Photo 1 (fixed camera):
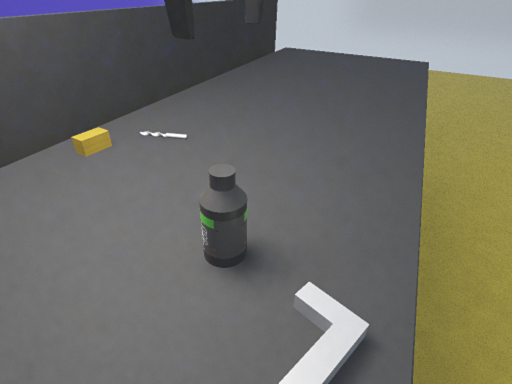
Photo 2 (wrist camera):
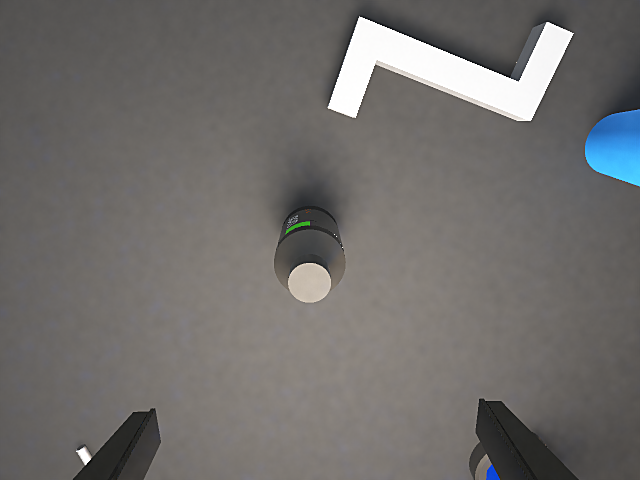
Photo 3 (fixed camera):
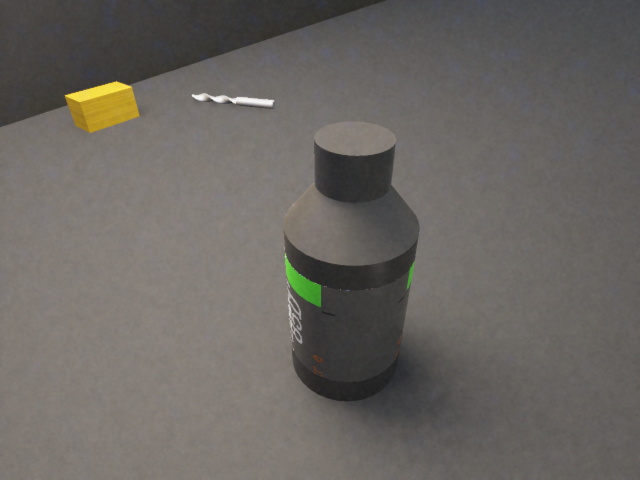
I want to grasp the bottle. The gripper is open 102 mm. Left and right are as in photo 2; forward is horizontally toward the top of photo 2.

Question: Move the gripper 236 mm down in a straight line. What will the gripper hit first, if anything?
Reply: Nothing
